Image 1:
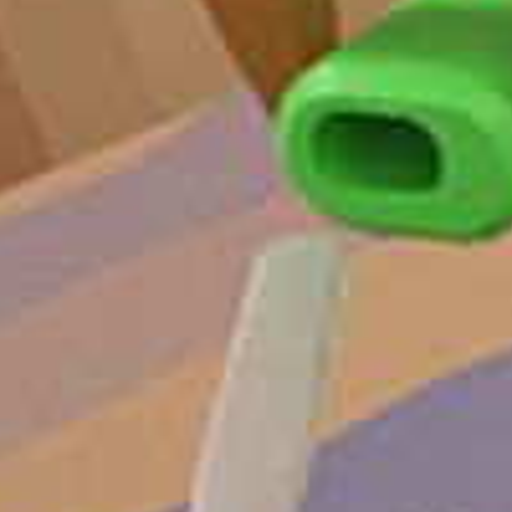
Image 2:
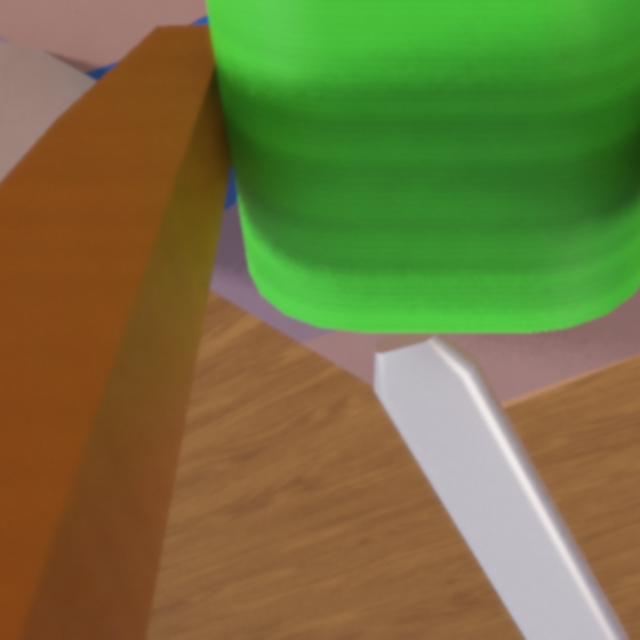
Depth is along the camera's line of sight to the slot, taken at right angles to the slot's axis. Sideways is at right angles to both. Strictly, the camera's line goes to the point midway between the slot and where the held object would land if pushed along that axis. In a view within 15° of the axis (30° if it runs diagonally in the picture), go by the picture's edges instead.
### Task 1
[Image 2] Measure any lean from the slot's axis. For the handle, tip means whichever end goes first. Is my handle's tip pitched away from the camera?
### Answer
Yes.
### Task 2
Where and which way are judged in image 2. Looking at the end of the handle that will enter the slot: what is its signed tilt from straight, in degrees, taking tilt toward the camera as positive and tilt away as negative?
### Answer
-4°
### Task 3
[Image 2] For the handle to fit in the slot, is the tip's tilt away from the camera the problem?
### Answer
Yes
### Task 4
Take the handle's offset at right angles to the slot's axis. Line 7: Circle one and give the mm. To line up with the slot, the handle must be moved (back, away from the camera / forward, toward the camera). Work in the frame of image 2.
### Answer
Forward, toward the camera, 5 mm
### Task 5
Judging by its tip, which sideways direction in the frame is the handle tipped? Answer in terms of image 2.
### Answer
Left
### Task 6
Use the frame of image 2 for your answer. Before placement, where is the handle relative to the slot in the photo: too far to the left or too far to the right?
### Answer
It's too far to the left.
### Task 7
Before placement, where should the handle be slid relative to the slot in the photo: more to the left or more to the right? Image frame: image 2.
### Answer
It should be slid more to the right.
